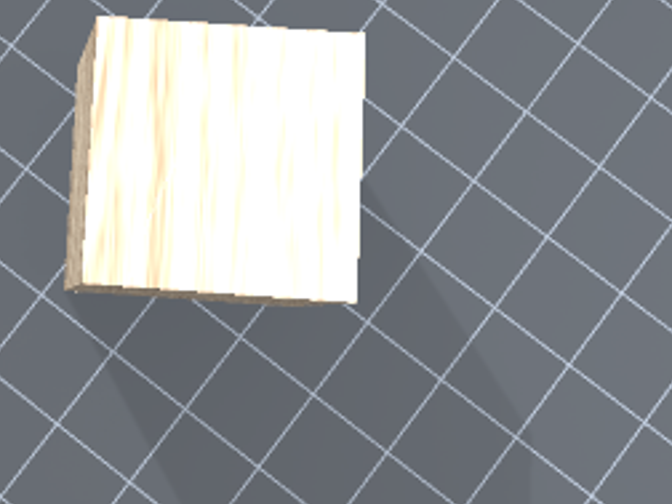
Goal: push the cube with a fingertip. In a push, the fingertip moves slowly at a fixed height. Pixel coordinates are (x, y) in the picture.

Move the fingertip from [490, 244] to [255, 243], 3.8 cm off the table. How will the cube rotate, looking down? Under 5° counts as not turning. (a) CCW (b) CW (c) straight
b
